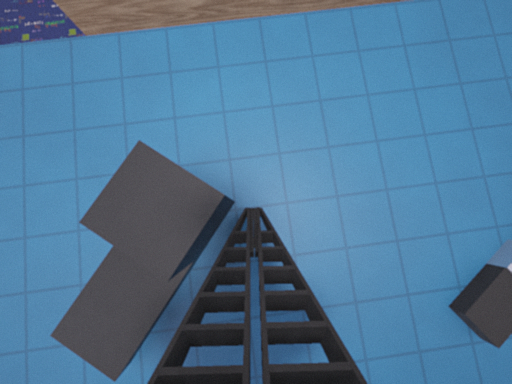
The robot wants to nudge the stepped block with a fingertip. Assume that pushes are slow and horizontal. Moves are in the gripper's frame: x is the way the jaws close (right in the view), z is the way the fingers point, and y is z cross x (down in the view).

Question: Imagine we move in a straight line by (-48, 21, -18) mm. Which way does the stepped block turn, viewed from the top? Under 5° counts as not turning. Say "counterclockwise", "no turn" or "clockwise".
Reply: no turn

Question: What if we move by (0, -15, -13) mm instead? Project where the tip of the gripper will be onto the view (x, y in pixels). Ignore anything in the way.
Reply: (253, 205)
